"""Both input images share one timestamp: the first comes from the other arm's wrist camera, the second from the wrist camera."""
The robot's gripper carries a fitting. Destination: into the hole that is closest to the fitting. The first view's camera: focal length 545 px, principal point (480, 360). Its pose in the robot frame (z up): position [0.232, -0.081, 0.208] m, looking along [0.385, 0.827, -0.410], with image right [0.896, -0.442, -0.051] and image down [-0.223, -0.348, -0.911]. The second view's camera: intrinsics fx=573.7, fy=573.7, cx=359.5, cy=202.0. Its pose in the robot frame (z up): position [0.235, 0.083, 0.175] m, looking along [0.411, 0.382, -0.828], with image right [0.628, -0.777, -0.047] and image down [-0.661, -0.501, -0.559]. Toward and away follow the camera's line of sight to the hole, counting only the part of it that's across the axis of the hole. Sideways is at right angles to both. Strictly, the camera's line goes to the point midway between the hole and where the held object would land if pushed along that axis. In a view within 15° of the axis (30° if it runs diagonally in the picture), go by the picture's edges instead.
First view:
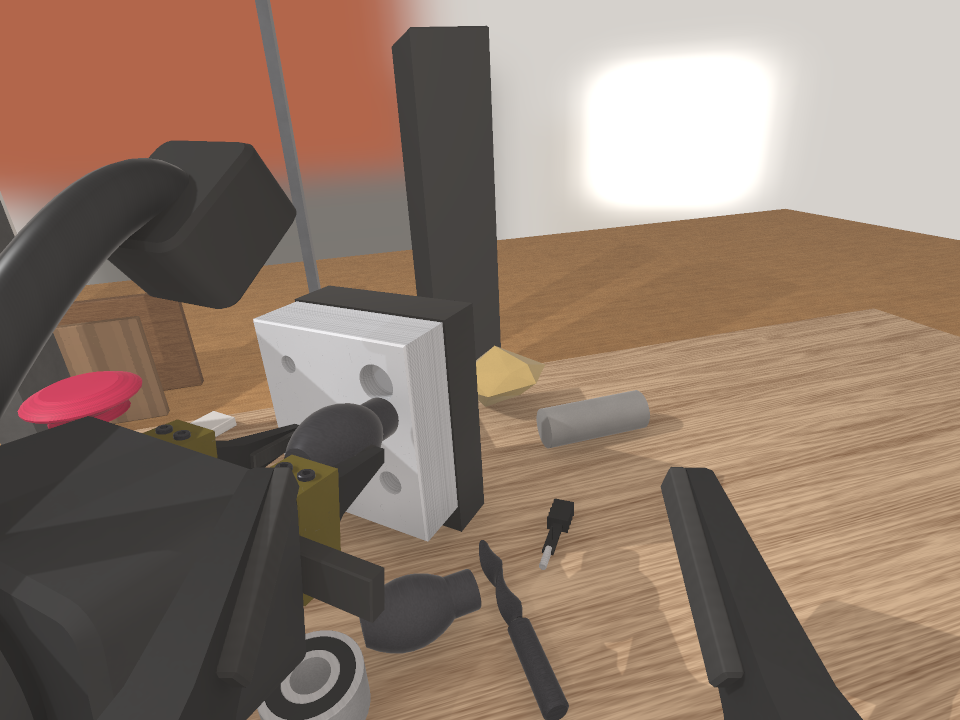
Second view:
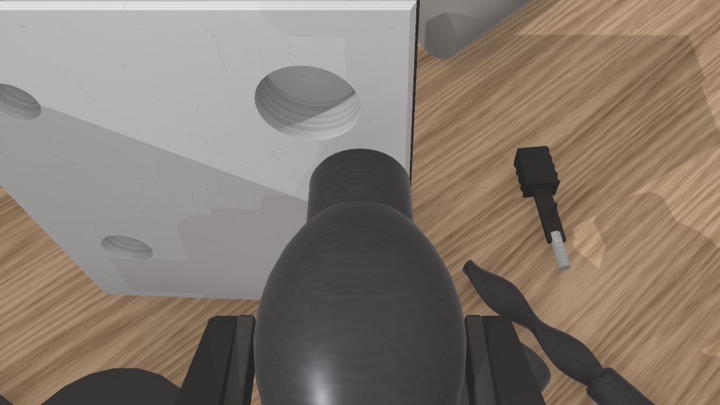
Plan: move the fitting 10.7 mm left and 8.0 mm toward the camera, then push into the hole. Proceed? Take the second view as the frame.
Not yet. Tilt the fitting's back end 3 deg left and 9 deg away from the camera, pivoting on its tip. Then make that move, and push it straight in.
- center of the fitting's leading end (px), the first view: (382, 416)
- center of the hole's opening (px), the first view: (376, 383)
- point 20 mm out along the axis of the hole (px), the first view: (345, 403)
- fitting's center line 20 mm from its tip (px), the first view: (353, 434)
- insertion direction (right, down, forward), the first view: [0.47, -0.38, 0.79]
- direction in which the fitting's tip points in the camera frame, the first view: [0.42, -0.26, 0.87]
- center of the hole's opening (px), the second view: (307, 105)
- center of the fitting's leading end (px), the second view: (360, 183)
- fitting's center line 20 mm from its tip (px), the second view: (360, 276)
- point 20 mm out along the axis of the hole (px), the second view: (293, 200)
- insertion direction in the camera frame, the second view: [0.06, -0.83, 0.56]
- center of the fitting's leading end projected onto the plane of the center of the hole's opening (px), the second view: (363, 142)
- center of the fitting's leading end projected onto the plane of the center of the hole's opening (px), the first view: (395, 406)

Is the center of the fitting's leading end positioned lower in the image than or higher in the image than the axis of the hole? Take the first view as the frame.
lower

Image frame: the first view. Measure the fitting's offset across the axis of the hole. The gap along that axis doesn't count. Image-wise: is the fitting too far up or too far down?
Too far down
